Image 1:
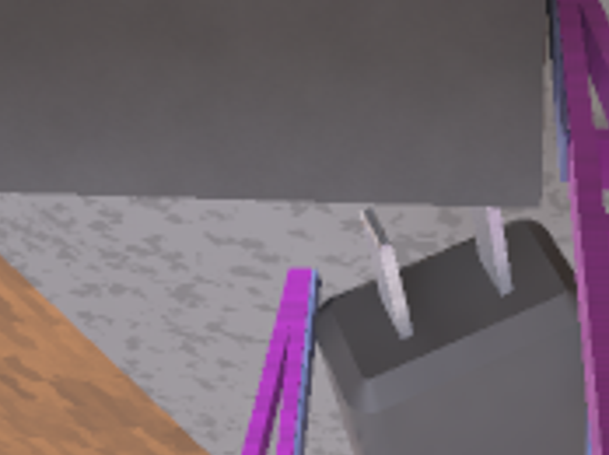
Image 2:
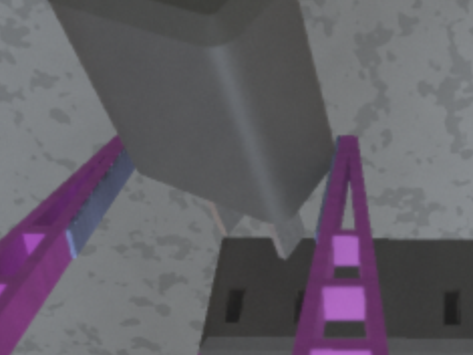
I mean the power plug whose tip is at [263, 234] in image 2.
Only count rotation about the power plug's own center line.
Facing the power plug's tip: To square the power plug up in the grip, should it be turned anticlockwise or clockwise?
clockwise

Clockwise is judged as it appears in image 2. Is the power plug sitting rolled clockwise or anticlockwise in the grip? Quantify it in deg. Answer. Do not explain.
27° clockwise

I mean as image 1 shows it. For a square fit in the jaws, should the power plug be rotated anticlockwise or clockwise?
clockwise

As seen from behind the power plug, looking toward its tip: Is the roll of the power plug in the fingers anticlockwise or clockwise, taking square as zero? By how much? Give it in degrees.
27° clockwise
